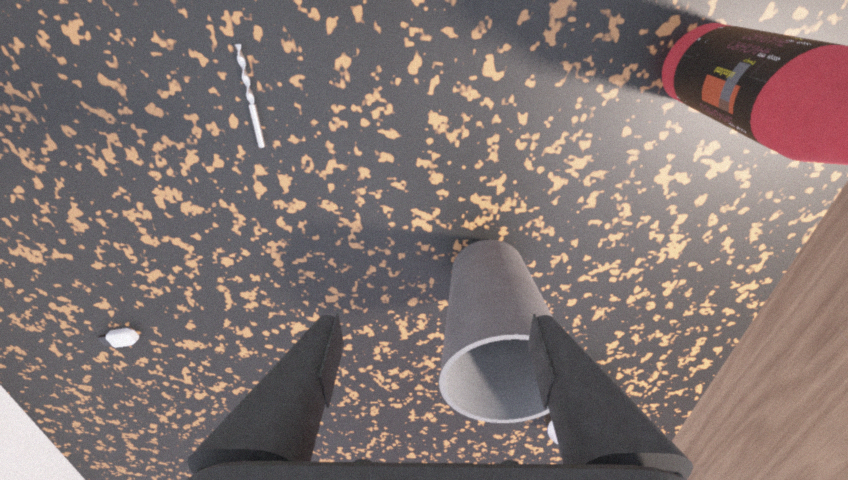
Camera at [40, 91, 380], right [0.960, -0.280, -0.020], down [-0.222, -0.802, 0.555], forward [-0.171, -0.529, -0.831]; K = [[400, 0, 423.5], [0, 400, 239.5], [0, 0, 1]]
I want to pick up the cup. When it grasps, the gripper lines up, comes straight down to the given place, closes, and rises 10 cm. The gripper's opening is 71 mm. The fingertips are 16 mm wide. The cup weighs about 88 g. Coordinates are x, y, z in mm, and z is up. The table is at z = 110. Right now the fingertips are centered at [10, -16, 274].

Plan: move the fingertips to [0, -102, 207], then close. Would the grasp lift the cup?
Yes.

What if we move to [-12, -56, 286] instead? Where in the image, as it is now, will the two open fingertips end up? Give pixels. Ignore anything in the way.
[323, 425] and [494, 427]

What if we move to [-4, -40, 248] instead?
[342, 328] and [494, 329]
